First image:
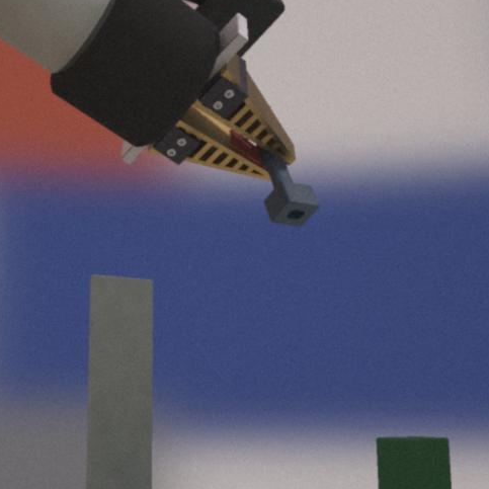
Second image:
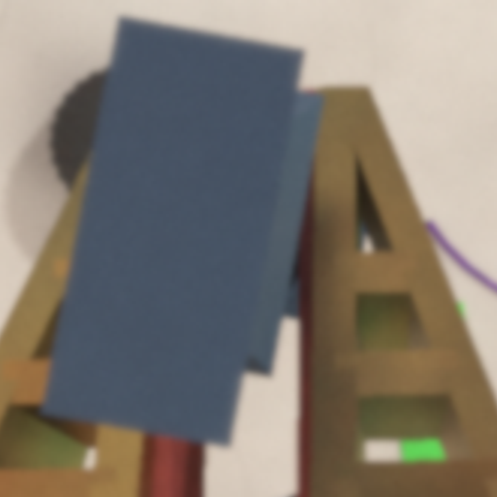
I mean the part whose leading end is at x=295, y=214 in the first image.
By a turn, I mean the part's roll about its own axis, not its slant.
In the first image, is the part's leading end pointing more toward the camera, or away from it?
Toward
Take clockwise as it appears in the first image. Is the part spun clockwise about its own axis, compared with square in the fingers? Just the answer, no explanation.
No
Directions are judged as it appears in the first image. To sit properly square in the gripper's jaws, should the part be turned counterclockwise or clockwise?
Clockwise
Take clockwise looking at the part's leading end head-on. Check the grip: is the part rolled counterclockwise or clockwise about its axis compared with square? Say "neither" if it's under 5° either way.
Counterclockwise
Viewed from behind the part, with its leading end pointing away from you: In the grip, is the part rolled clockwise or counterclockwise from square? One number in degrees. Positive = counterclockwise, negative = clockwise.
-11.9
